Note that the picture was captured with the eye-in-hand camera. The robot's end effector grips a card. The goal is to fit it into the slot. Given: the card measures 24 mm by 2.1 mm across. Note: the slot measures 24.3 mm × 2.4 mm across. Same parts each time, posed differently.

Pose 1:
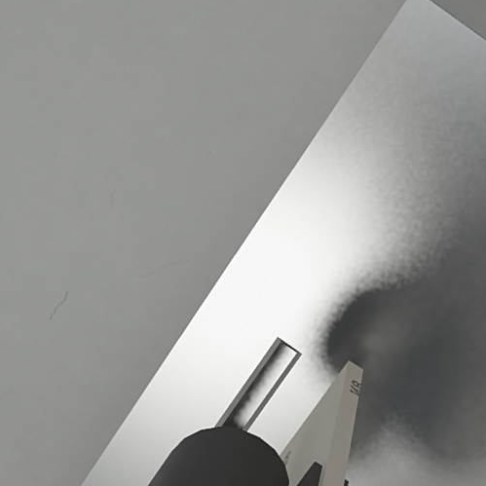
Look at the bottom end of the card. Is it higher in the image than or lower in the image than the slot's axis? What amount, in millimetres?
Lower, 0.2 mm

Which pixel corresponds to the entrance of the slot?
[236, 421]

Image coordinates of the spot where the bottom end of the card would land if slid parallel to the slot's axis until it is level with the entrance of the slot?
[309, 426]

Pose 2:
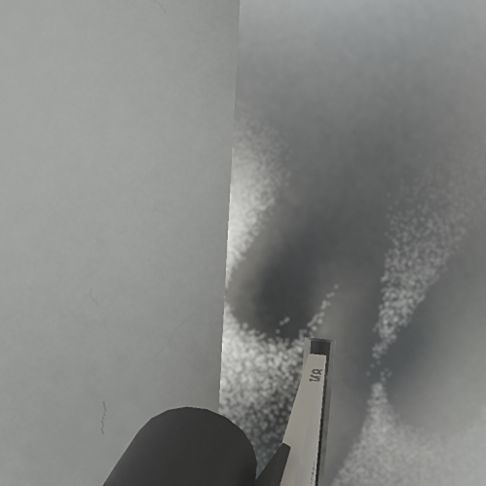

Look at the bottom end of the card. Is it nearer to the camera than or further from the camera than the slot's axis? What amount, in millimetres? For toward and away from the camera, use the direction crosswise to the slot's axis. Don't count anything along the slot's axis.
0.0 mm

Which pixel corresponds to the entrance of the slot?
[312, 431]

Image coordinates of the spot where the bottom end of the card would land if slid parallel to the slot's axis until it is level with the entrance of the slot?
[312, 431]

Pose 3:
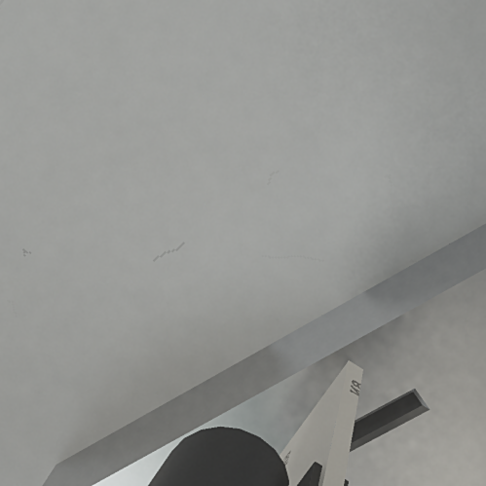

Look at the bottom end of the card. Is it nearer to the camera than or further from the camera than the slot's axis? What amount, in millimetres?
Nearer, 5.1 mm

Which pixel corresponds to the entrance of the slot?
[340, 442]

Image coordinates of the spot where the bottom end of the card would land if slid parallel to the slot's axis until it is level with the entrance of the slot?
[309, 404]

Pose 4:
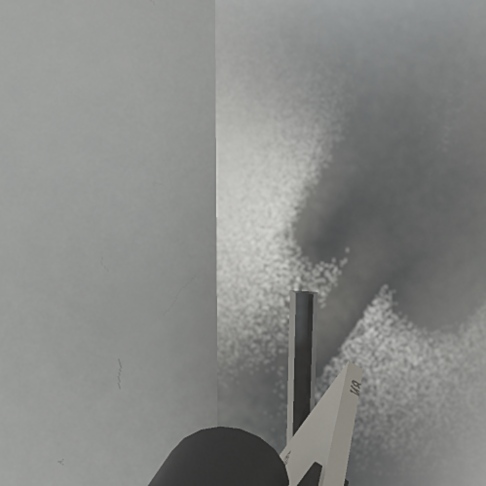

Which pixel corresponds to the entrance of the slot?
[301, 375]

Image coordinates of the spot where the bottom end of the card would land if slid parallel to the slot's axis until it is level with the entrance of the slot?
[320, 376]

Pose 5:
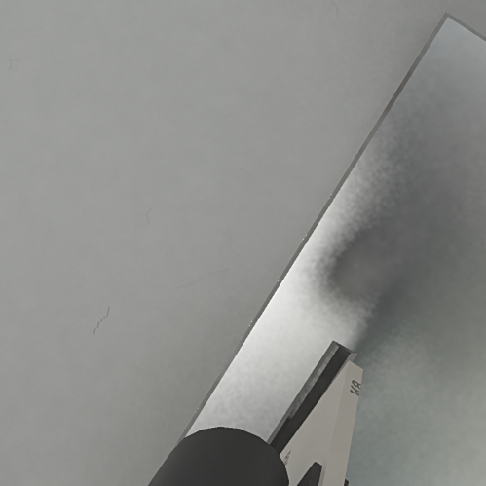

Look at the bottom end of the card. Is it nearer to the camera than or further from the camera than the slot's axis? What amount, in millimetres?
Nearer, 5.2 mm

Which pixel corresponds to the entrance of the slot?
[298, 418]

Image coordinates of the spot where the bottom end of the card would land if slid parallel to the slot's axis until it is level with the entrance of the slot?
[316, 388]

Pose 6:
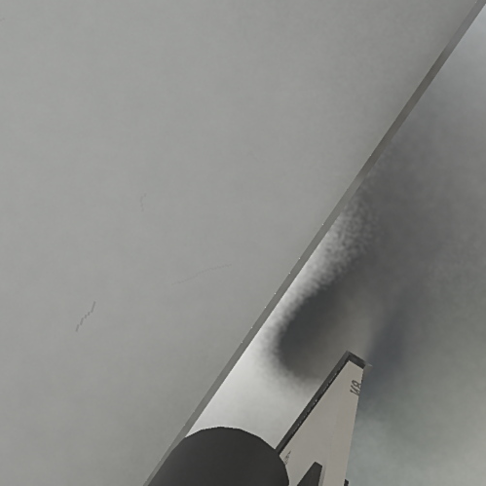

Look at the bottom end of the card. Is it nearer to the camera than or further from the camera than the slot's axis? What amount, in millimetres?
0.0 mm

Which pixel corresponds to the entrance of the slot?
[303, 436]

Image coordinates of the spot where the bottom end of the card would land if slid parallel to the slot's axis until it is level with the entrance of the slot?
[303, 436]

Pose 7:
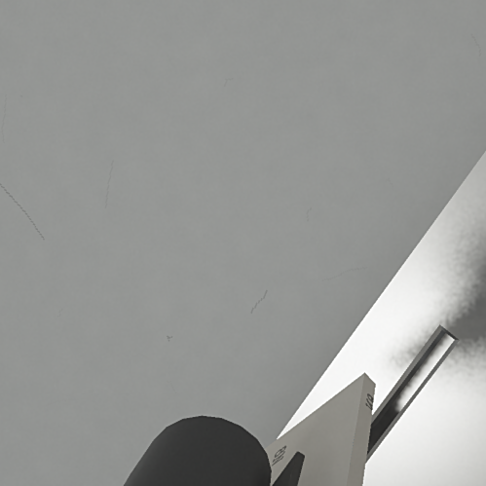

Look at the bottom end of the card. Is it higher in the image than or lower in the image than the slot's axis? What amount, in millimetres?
Higher, 3.2 mm

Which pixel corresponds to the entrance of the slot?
[402, 395]

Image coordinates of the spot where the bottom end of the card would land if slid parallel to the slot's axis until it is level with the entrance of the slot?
[372, 373]

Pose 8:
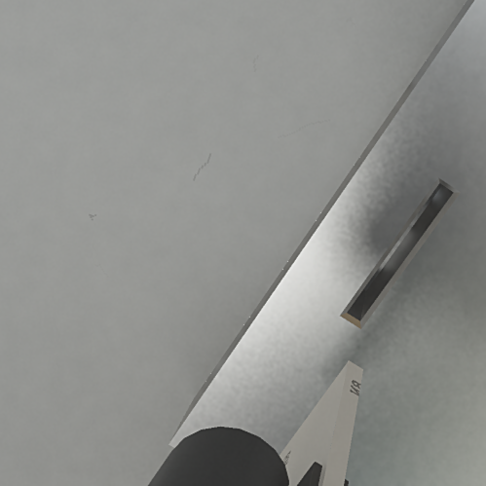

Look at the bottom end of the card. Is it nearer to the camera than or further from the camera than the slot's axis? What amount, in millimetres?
Further, 17.7 mm

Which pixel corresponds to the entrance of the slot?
[398, 255]

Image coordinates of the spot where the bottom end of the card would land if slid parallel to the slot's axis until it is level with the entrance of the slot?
[325, 354]
